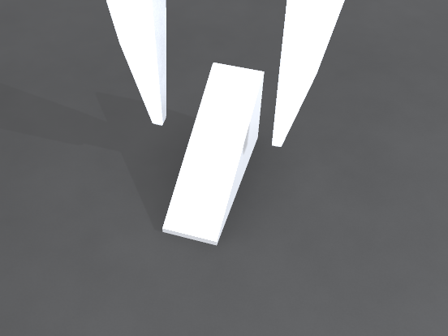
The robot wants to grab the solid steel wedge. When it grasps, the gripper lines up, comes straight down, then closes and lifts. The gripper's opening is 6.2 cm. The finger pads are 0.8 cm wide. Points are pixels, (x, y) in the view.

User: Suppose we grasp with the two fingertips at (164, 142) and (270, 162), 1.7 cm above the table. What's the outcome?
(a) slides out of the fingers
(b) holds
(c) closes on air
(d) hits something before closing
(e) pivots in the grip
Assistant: b
